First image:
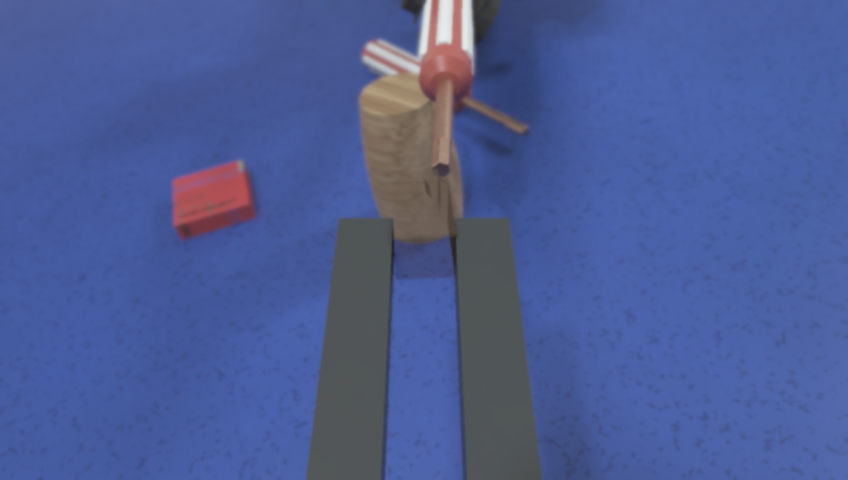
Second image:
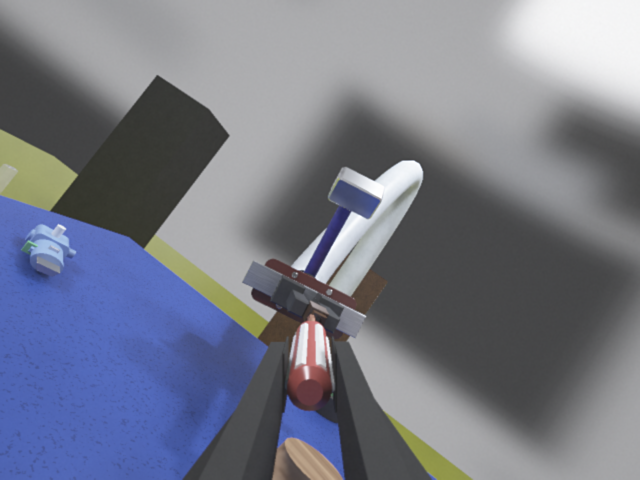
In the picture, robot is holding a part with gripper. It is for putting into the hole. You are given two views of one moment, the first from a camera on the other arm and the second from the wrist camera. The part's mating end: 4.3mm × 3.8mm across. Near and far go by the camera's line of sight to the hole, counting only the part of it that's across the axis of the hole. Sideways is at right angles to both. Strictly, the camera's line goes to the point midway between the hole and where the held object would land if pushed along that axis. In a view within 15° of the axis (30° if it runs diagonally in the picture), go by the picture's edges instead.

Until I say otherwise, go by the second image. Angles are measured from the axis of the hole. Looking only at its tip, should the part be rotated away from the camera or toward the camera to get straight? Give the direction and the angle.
Toward the camera, 5°

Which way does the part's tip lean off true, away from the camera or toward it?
Away

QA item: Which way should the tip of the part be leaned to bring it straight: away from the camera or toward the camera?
The tip should be leaned 5° toward the camera.

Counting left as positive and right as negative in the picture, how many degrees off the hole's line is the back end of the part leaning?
4°

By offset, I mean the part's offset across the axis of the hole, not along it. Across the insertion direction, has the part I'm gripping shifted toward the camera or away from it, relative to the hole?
It has shifted toward the camera.

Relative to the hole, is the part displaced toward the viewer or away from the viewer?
Toward the viewer

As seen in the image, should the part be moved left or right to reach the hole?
Right

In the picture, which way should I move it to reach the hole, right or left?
right

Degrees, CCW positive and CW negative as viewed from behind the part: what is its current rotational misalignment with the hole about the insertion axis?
16°

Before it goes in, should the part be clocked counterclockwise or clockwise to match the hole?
clockwise

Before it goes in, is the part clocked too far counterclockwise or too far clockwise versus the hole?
counterclockwise
